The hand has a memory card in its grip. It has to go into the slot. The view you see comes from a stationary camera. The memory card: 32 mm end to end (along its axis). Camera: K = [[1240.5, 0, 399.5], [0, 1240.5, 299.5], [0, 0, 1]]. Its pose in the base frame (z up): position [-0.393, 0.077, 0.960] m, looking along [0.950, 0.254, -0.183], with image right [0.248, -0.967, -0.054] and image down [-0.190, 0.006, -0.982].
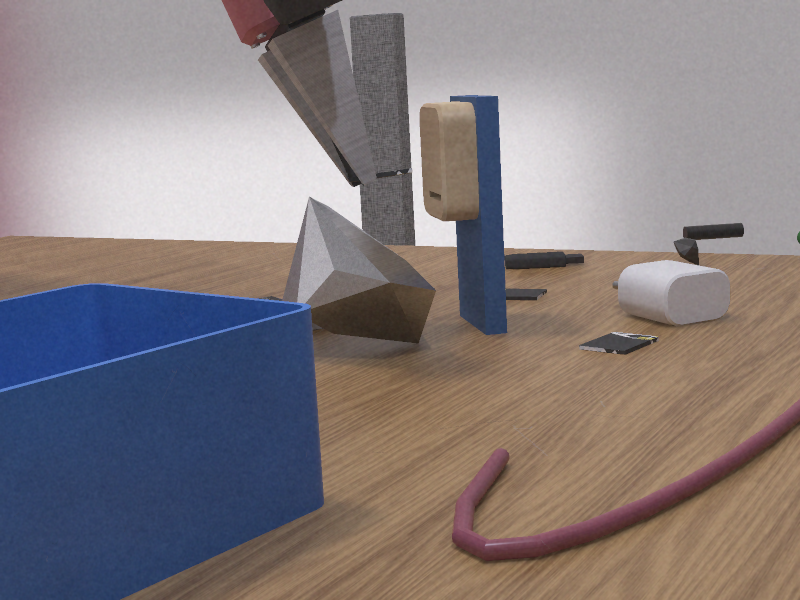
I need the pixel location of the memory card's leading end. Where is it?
(412, 170)

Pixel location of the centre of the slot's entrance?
(435, 196)

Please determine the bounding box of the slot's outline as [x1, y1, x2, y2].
[429, 190, 441, 201]

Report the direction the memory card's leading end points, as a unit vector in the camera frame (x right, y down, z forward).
[0.99, -0.15, -0.01]

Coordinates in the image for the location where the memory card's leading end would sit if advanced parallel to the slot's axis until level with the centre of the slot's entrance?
(428, 169)

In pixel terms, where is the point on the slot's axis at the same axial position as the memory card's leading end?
(418, 197)

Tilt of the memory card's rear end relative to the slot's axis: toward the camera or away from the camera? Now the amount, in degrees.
Away, 11 degrees

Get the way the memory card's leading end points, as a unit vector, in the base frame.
[0.26, -0.96, 0.10]

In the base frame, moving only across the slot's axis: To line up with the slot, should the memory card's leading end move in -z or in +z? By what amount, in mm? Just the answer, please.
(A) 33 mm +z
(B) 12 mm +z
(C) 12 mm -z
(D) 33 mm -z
C

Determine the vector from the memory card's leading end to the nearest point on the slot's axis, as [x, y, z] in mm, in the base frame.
[-11.7, -5.7, -12.4]

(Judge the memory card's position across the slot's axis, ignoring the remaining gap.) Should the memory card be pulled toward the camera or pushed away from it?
pulled

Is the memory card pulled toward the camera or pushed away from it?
pushed

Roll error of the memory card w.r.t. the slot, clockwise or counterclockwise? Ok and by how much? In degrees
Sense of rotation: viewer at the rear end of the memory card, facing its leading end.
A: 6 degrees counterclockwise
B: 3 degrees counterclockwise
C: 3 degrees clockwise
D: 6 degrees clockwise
A
